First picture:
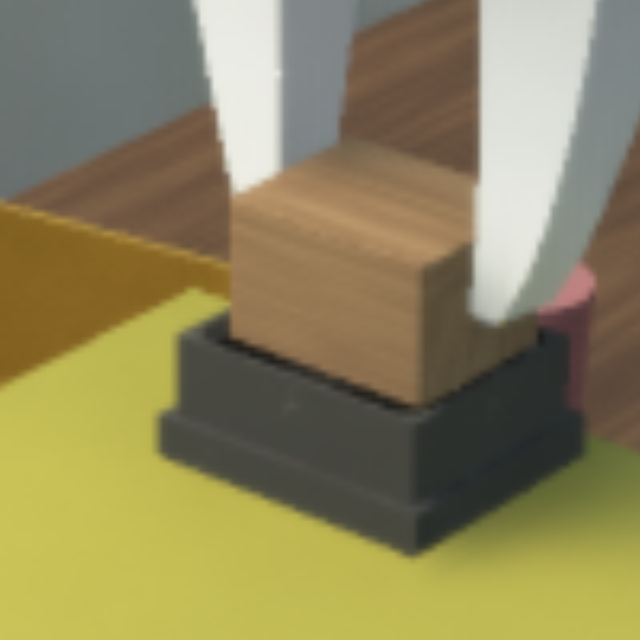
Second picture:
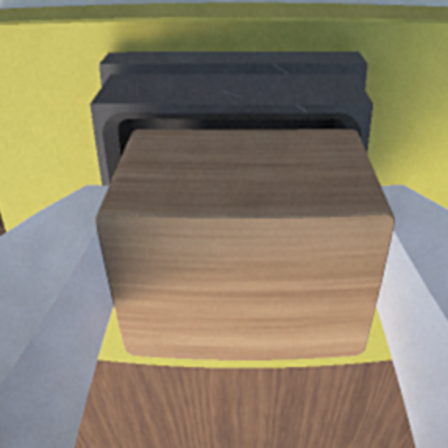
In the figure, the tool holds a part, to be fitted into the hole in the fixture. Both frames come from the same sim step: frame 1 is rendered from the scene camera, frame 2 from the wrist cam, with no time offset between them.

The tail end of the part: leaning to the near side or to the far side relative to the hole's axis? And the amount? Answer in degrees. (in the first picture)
0 degrees
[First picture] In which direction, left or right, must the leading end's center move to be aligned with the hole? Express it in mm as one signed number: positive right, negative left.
-1.7
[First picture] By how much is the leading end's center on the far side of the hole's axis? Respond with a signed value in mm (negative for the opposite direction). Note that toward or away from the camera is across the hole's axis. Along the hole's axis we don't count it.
-1.4
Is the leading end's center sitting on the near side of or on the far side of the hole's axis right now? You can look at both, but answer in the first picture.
Near side
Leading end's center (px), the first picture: [384, 338]
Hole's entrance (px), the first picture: [372, 335]
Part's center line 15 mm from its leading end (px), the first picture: [385, 243]
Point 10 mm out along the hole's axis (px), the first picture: [372, 272]
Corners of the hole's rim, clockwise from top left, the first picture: [209, 333], [336, 266], [535, 337], [410, 408]
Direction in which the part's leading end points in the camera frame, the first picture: [0.04, 0.87, 0.48]
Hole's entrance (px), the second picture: [231, 202]
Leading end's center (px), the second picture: [245, 203]
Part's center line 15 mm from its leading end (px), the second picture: [245, 264]
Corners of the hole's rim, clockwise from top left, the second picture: [113, 123], [349, 124], [333, 264], [133, 262]
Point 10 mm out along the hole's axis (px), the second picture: [230, 241]
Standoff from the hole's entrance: 0.1 mm
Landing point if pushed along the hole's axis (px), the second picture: [245, 202]
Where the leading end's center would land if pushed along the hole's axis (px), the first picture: [383, 339]
